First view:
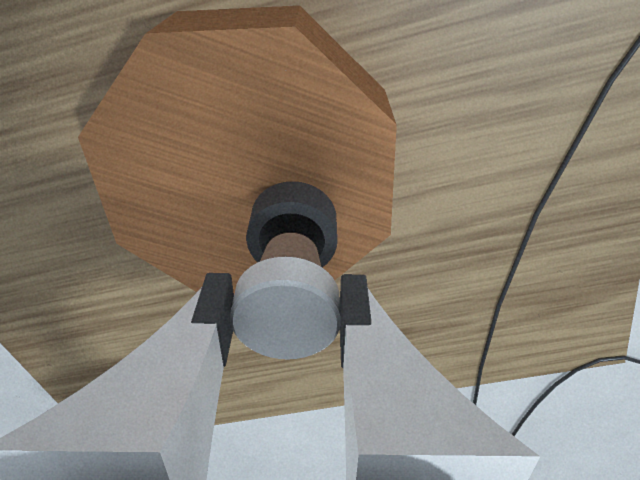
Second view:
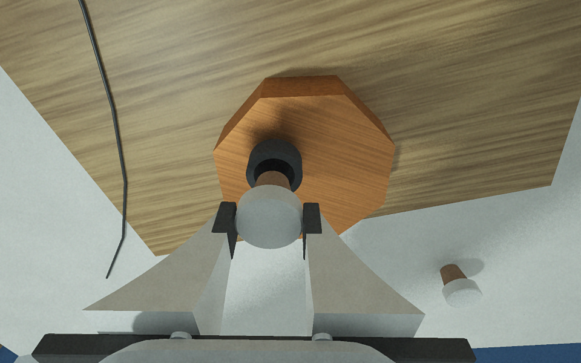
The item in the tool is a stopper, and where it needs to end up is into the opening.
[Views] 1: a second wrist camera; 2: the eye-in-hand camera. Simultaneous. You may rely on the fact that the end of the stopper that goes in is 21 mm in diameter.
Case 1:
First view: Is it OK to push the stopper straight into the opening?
Yes. It's lined up and straight, so slide it straight in.
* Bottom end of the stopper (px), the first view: (291, 254)
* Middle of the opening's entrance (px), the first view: (291, 241)
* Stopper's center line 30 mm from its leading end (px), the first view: (285, 323)
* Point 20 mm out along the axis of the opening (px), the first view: (288, 280)
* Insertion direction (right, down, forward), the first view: [0.01, -0.58, 0.81]
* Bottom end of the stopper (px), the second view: (272, 184)
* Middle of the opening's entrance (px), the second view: (274, 176)
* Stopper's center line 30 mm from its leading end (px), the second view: (268, 226)
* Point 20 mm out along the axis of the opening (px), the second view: (272, 200)
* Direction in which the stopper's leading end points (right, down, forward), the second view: [0.01, -0.58, 0.81]
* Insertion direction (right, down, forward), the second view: [0.01, -0.59, 0.81]
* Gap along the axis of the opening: 7.3 mm
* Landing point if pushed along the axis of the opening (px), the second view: (273, 176)
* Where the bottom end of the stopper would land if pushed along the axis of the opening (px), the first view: (292, 241)
